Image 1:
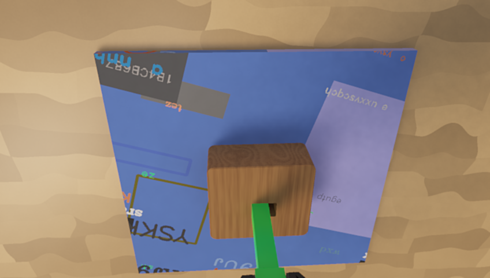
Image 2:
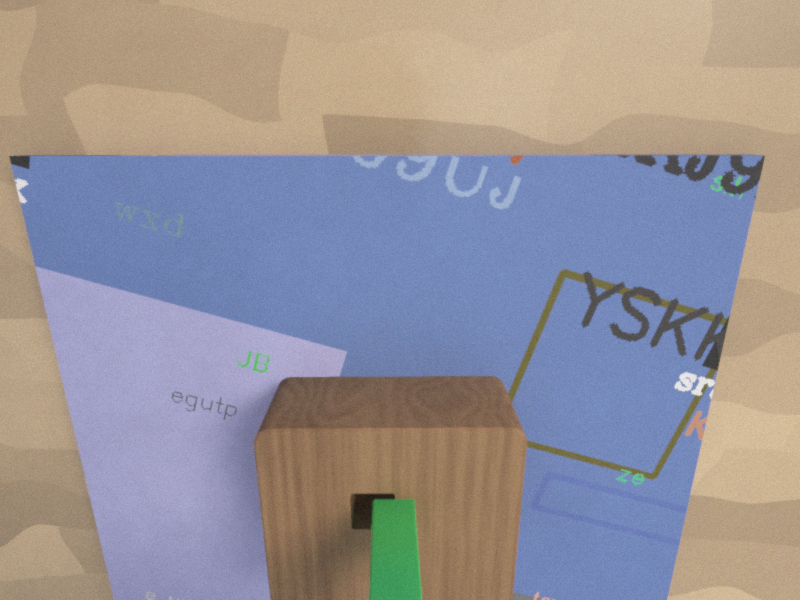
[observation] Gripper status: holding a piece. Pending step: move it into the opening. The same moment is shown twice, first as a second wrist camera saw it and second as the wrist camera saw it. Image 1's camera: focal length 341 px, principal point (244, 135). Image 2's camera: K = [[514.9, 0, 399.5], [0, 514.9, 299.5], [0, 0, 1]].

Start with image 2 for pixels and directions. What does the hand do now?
Shift the piece 0.4 cm left and 0.1 cm to the near side. Then guide it straight in.

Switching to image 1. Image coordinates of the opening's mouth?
(267, 210)

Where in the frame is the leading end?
(259, 209)

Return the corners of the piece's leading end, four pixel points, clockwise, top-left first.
(251, 203), (268, 202), (267, 215), (251, 216)

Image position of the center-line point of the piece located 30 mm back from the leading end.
(266, 261)

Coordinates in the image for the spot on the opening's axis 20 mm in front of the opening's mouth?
(273, 242)

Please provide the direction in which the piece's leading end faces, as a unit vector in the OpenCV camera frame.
[-0.05, -0.49, 0.87]

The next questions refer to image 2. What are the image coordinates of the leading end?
(393, 515)

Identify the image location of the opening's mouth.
(372, 511)

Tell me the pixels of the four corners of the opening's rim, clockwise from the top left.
(350, 493), (394, 493), (395, 529), (351, 529)

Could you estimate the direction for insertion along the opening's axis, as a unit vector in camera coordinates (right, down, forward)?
[-0.01, -0.32, 0.95]

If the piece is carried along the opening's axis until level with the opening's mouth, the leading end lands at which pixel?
(393, 514)

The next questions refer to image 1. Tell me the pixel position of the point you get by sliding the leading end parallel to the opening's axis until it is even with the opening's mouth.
(259, 209)

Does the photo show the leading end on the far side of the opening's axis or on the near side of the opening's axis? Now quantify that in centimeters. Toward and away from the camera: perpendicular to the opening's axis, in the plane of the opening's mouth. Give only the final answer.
near side, 0.1 cm

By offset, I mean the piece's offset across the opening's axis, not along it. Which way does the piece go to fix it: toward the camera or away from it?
Away from the camera, 1 mm.

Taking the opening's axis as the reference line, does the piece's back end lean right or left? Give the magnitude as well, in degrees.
left, 1 degree
